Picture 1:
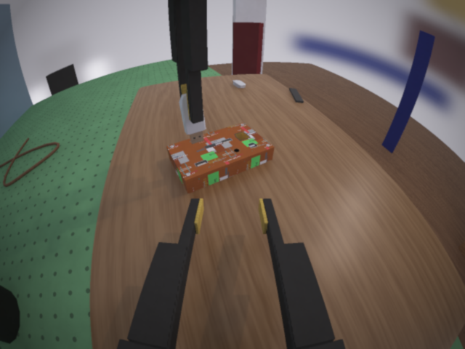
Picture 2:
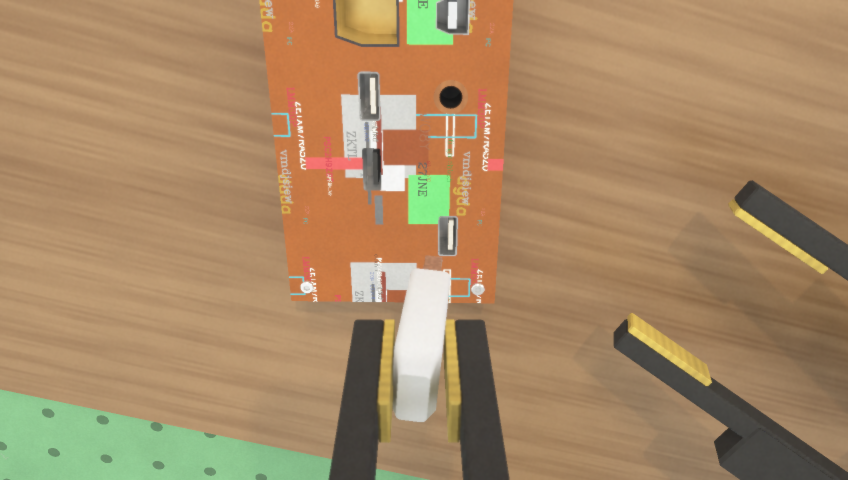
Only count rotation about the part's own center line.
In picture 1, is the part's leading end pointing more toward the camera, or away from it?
away
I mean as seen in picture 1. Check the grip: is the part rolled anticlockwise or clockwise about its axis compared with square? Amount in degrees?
4° clockwise
